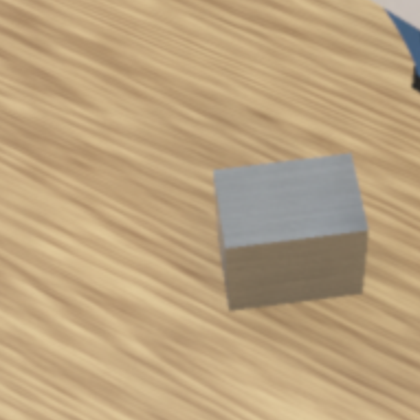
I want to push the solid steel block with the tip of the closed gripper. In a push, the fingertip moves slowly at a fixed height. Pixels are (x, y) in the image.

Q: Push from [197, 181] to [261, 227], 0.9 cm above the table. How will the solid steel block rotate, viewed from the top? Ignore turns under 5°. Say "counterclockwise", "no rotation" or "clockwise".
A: counterclockwise
